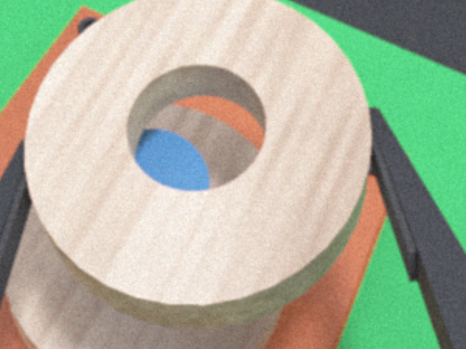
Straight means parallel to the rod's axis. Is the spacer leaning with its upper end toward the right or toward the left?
Its upper end is leaning toward the left.

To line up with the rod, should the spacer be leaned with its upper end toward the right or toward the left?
Its upper end should be leaned toward the right.

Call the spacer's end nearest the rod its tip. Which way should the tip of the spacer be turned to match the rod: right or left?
Left

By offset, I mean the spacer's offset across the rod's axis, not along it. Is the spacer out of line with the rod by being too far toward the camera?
No

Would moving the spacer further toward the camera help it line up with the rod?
Yes

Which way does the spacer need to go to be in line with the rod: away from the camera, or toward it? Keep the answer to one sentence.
It needs to go toward the camera.

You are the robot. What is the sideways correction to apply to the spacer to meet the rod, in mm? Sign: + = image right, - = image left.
-8 mm

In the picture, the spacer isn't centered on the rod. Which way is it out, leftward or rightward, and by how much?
Rightward, 8 mm

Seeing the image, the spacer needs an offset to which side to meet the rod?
The left
